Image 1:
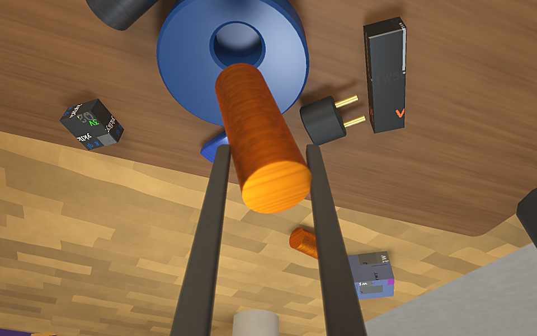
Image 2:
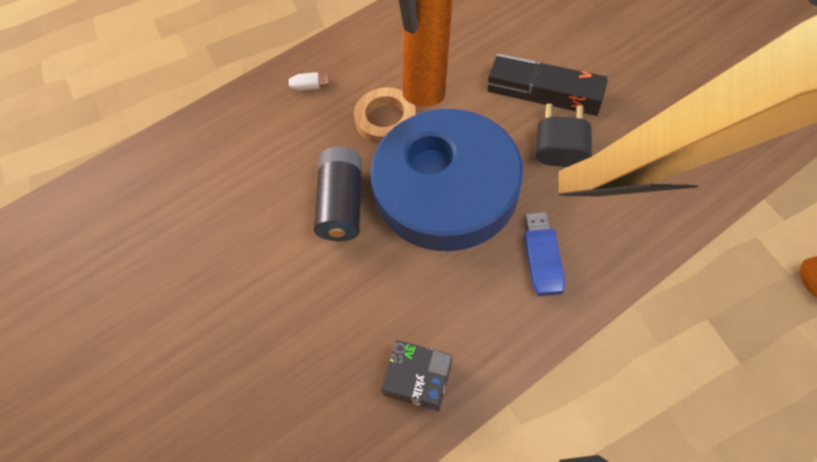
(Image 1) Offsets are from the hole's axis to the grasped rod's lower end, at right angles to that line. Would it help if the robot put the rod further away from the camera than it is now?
Yes
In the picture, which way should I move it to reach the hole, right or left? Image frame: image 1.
left
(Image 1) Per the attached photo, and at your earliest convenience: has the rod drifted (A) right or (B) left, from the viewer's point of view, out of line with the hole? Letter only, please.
A
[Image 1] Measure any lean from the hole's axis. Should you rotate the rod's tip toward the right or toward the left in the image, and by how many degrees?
Toward the right, 13°
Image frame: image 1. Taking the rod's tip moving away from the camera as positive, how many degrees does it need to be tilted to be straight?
-6°
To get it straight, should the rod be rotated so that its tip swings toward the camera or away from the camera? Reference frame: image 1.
Toward the camera
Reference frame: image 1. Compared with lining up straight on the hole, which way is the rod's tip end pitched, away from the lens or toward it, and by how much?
Away from the lens, 6°
